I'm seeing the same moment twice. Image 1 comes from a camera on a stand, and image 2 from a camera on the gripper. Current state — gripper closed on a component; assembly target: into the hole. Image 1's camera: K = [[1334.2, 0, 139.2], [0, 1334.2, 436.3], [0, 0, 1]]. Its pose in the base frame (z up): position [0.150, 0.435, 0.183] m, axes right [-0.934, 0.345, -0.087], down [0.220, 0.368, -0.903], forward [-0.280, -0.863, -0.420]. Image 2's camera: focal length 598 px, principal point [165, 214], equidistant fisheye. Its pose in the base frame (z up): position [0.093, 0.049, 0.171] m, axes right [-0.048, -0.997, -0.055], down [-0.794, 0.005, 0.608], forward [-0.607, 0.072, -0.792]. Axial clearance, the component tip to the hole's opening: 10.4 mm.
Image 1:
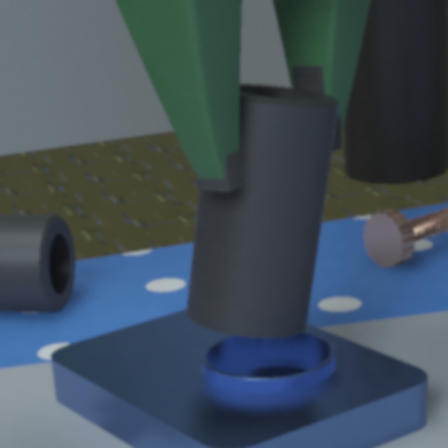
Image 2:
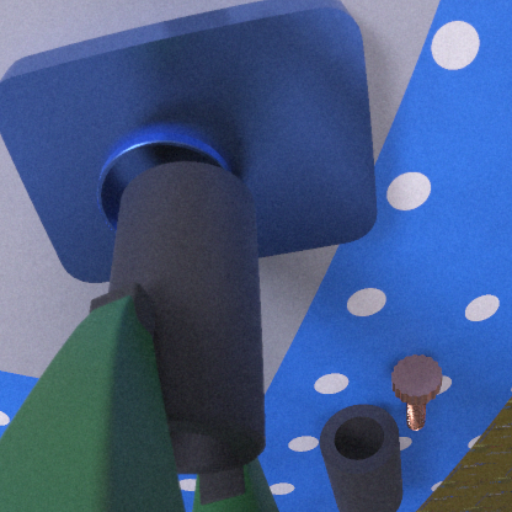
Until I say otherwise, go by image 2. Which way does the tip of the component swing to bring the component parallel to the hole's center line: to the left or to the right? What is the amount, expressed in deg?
Right, 1 degree

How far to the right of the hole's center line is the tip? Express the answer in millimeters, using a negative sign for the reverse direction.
6.8

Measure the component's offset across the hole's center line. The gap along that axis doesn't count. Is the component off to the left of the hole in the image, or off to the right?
It's off to the right.

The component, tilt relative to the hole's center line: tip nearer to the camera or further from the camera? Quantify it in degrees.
Nearer, 11 degrees

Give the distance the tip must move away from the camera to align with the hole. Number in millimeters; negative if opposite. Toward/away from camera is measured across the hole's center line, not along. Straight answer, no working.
4.7

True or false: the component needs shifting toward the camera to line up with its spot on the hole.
False

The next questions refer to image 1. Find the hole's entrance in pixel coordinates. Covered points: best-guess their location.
[268, 353]

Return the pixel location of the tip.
[246, 319]

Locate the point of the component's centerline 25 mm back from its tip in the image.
[255, 244]

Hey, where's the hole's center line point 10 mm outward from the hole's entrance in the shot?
[266, 324]

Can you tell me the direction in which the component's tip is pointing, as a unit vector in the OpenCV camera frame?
[-0.09, 0.93, 0.37]

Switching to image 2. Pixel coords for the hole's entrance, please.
[165, 201]

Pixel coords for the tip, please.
[187, 210]

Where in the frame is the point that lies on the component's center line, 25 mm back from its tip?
[184, 280]

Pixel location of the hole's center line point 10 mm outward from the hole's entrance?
[164, 220]

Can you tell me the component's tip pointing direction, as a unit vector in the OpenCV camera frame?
[0.05, -0.75, 0.66]

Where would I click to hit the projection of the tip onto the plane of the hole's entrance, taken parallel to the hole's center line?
[188, 190]

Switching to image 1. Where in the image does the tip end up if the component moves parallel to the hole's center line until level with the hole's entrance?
[247, 348]
